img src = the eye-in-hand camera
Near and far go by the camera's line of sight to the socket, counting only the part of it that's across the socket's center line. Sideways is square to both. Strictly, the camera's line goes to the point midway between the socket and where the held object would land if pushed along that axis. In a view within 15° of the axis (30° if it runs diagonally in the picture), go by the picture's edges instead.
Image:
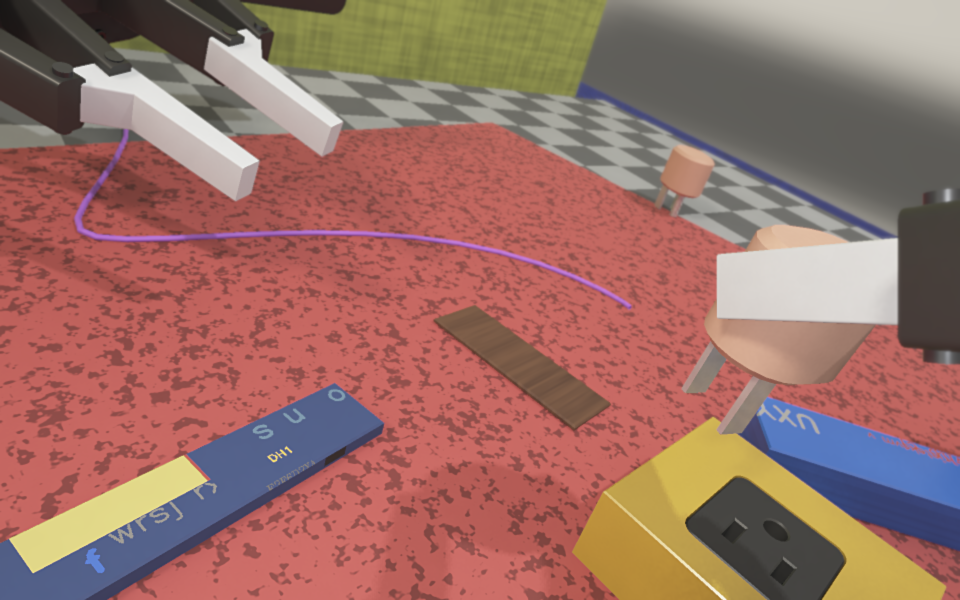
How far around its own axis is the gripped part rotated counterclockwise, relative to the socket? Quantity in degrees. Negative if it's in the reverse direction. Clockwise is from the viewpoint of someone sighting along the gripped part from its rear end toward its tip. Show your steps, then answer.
Across its tip, its midline runs from [706, 388] to [747, 433]
Matched to the socket, that would run from [700, 390] to [753, 431]
So it's rolled about 21° clockwise
Final answer: -21

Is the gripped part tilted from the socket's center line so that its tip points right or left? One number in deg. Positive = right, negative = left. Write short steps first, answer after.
Tip at [726, 410]
20 mm back along its center line: [773, 341]
If it were straight, that would be at [769, 339]
The difference has a component of 4.4 px right
At about 5.18 px/mm, that's 4.4 / 5.18 = 0.8 mm
Its rear end leans asin(0.8 / 20) = 2° that way, so its tip points left
Final answer: -2

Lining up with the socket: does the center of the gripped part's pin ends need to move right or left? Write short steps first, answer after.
Tip at [726, 410], socket at [766, 540]
Gap along the axis ≈ 27.3 mm
Pushed straight in, it lands at [676, 493]
Its miss has a component of 101.4 px left
Scale that way ≈ 4.63 px/mm
Offset = 101.4 / 4.63 = 21.9 mm
Final answer: Right

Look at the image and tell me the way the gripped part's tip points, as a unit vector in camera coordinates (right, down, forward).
[-0.30, 0.81, 0.50]
